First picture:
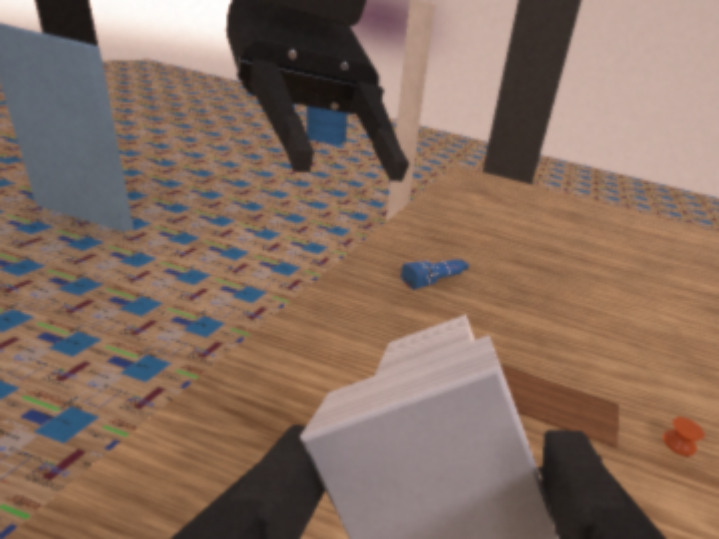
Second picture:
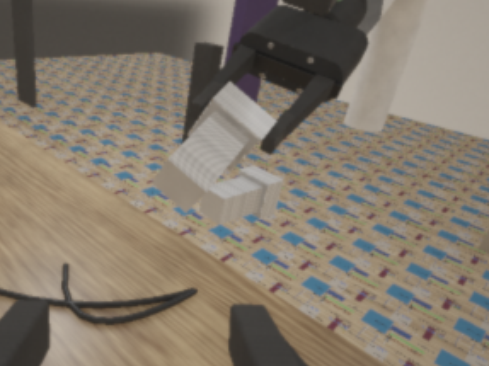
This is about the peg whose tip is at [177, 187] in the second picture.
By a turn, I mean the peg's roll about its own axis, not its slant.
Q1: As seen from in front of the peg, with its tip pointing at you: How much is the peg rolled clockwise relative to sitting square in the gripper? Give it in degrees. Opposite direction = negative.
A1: 21
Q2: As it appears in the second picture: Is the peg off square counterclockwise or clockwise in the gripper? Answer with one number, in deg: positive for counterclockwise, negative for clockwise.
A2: -21
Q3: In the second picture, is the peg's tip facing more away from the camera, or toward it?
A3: toward
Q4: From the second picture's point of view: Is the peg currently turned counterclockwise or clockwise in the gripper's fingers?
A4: clockwise
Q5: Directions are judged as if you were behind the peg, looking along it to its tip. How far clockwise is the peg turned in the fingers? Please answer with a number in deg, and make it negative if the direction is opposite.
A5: -21
